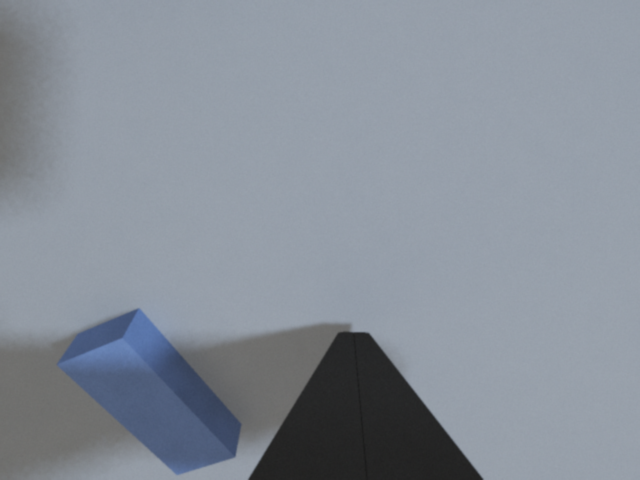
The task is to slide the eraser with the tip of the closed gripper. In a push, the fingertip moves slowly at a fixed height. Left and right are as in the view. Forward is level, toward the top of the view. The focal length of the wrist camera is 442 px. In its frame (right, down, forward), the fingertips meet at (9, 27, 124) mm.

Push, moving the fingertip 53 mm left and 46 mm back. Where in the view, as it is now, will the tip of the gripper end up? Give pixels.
(189, 439)

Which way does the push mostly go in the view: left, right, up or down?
left

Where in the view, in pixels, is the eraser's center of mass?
(159, 397)

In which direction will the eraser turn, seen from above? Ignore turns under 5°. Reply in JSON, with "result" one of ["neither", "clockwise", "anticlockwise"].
{"result": "clockwise"}
